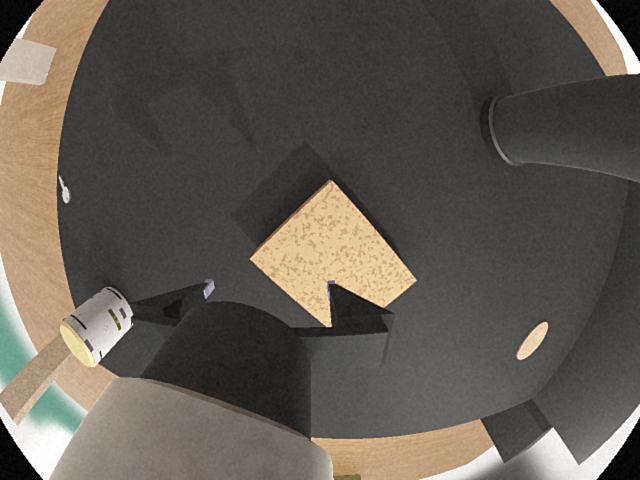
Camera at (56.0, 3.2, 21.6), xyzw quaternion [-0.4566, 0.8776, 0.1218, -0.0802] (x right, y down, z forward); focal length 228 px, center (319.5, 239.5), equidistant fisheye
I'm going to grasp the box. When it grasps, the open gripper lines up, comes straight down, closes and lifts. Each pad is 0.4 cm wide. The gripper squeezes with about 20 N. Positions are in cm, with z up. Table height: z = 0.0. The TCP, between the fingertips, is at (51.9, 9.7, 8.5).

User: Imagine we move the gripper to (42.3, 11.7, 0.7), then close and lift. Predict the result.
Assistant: It slips out as the fingers close.
